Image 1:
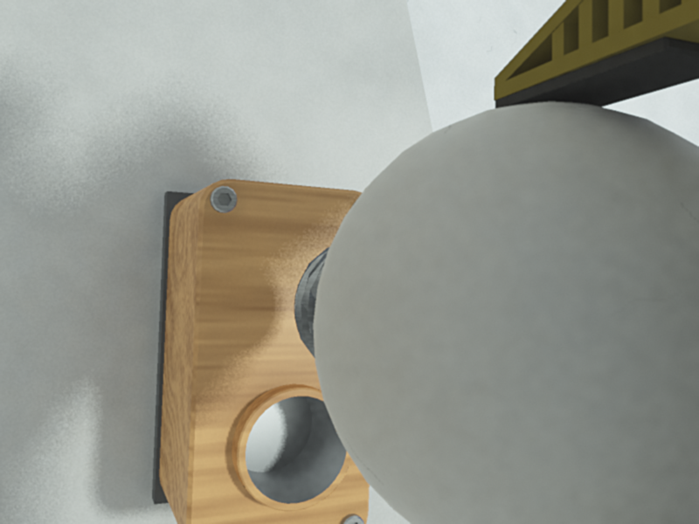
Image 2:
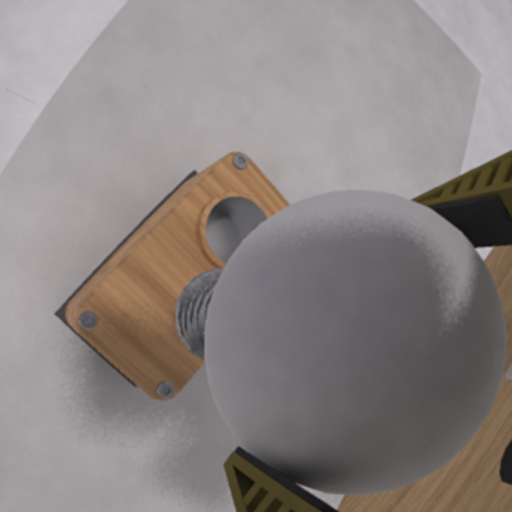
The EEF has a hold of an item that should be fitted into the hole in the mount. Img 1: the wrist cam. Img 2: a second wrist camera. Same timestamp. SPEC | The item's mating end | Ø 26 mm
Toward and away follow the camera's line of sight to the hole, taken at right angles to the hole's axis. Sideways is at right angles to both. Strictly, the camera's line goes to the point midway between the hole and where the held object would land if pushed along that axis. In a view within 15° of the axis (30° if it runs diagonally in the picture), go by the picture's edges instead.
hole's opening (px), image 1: [298, 449]
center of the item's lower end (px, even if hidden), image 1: [354, 306]
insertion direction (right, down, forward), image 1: [-0.40, 0.00, 0.92]
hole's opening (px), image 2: [238, 231]
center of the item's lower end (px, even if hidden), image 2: [216, 314]
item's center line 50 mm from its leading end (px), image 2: [330, 337]
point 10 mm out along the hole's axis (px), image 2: [251, 227]
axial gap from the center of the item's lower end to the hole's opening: 36 mm
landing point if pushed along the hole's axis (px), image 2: [176, 310]
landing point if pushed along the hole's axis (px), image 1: [295, 297]
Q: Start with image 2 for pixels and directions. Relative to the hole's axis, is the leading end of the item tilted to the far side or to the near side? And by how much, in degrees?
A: near side, 1°
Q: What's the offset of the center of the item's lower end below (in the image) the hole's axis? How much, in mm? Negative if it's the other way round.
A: 25
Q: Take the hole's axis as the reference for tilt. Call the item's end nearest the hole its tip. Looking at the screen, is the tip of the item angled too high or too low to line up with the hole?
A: Too high
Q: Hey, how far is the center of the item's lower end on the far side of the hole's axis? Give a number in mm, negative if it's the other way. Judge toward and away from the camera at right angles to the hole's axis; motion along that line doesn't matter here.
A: -28
